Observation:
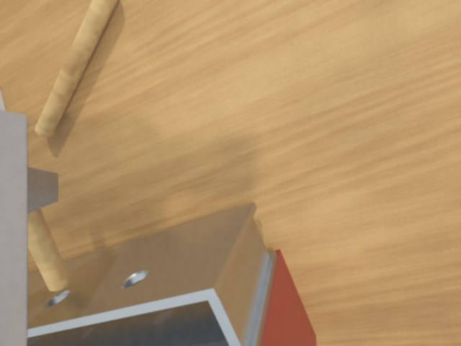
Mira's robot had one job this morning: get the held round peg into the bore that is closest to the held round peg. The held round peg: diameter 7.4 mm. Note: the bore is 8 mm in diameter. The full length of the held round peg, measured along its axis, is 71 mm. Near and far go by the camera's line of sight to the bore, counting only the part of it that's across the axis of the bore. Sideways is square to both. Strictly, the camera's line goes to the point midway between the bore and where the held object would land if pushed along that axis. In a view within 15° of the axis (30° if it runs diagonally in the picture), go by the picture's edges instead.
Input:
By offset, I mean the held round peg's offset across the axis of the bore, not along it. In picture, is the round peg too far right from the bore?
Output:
Yes
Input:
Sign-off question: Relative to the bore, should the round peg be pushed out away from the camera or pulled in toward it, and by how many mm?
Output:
In toward the camera, 2.1 mm
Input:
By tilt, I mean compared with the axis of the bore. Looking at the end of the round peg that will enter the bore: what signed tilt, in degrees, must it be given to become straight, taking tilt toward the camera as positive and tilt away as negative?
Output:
20.9°
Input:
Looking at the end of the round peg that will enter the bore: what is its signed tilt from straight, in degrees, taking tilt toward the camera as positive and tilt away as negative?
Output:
-20.9°
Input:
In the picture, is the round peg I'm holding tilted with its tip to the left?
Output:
Yes
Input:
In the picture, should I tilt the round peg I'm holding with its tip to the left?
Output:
No
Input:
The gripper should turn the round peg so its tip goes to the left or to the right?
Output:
So the tip goes to the right.
